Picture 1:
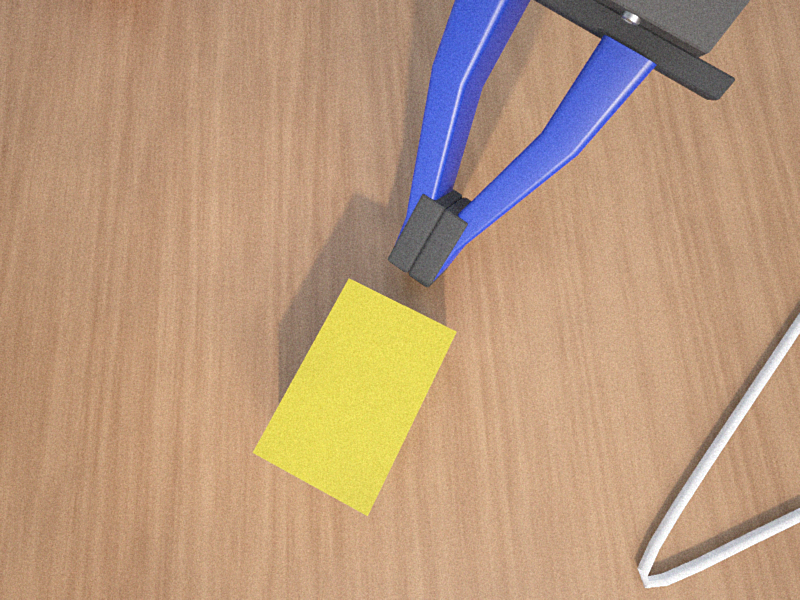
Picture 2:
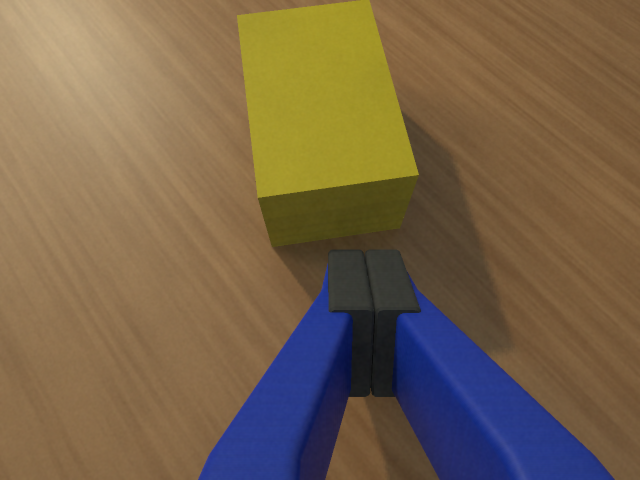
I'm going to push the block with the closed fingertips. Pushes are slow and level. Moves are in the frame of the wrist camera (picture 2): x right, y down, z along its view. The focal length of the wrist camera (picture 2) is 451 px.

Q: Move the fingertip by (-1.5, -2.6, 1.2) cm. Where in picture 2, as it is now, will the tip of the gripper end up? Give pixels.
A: (309, 196)

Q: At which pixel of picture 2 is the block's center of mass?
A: (320, 124)

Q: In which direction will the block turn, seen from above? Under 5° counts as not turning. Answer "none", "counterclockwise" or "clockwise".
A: clockwise
